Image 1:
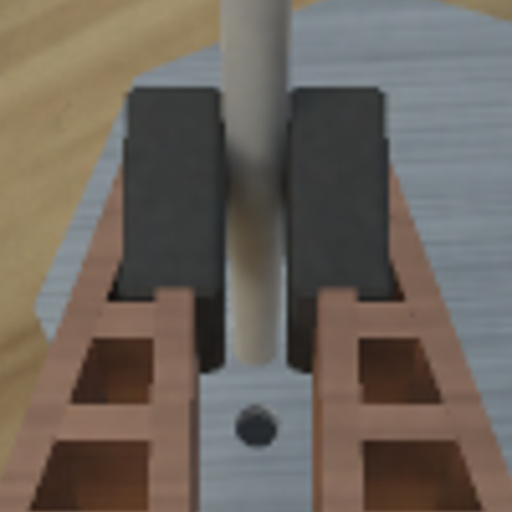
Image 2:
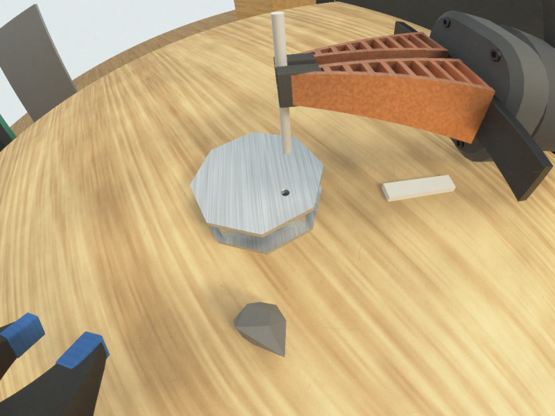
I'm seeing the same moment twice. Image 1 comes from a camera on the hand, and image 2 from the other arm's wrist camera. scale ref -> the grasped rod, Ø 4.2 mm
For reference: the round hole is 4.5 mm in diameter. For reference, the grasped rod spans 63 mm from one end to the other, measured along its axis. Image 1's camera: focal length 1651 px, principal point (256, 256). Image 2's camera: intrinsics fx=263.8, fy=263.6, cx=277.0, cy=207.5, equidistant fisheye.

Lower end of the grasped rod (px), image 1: (255, 345)
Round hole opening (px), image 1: (257, 426)
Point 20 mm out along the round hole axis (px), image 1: (257, 360)
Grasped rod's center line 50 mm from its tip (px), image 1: (256, 63)
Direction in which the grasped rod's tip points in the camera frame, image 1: [0.00, 0.40, 0.92]
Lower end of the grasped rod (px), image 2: (286, 151)
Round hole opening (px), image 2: (285, 192)
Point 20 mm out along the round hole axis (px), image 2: (283, 167)
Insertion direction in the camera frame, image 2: [0.08, 0.57, 0.82]
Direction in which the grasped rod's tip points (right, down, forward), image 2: [0.07, 0.57, 0.82]
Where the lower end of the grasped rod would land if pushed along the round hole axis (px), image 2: (289, 192)
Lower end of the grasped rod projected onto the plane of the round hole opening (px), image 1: (255, 447)
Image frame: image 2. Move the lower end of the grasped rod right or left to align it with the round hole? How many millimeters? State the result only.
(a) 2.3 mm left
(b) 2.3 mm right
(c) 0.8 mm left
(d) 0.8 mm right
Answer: a
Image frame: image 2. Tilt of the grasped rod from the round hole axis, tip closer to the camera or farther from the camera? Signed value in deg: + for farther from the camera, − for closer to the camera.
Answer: 0.0
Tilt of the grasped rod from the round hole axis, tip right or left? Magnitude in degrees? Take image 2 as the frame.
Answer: Left, 0.6°
